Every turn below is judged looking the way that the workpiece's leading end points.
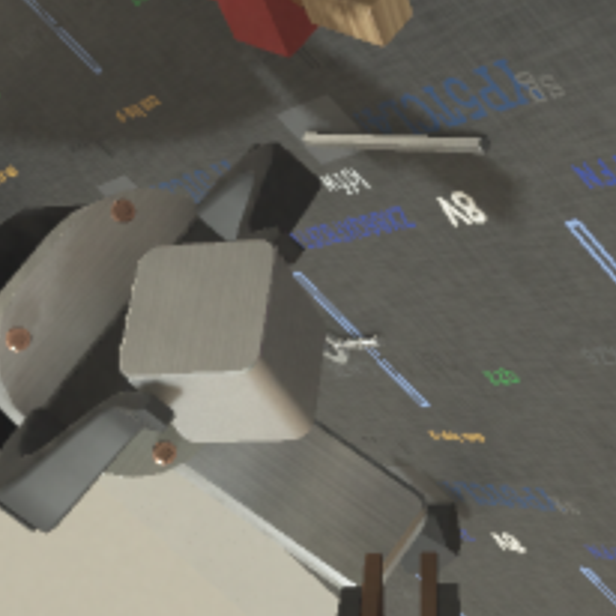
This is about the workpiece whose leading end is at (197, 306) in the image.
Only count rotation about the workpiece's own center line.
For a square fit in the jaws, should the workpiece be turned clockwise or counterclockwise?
counterclockwise
